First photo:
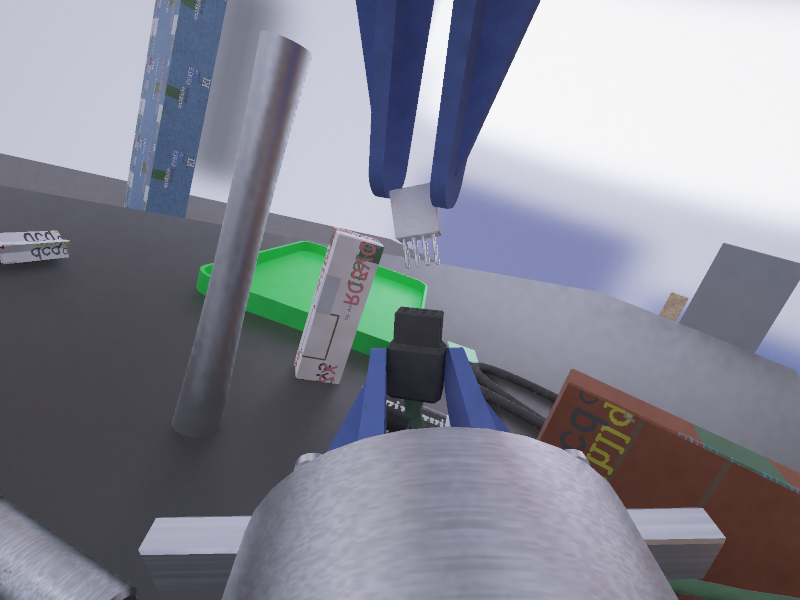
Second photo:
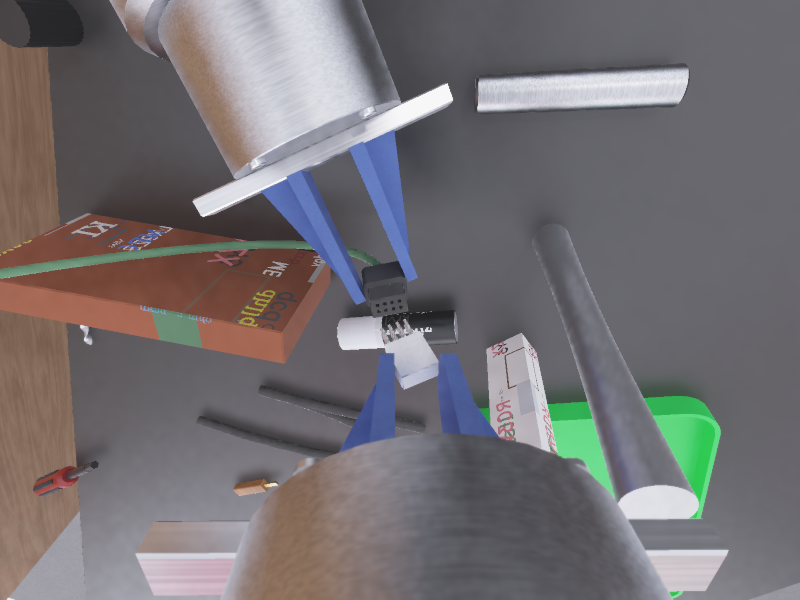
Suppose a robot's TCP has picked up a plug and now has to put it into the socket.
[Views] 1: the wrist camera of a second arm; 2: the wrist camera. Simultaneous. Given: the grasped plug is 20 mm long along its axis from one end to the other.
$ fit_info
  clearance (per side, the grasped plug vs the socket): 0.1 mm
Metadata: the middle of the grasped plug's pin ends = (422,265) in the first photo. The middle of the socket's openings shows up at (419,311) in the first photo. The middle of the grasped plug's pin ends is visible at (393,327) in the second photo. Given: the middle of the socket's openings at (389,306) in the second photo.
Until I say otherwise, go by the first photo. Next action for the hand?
Tilt the plug's back end 12° right and 15° to the near side, pivoting on its tip. Then slide it straight in.

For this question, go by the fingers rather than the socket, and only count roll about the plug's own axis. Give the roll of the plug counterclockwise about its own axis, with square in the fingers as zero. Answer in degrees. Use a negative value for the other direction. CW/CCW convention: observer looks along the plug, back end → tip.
7
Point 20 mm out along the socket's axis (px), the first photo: (425,235)
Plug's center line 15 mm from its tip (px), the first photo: (415,209)
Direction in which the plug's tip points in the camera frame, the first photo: [0.13, 0.99, -0.05]
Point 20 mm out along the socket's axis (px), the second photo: (396,342)
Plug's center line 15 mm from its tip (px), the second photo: (413,362)
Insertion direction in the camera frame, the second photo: [-0.13, -0.50, 0.86]
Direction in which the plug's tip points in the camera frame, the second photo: [-0.39, -0.62, 0.68]
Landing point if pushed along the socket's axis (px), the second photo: (389,306)
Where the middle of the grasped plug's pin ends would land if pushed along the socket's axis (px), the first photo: (419,311)
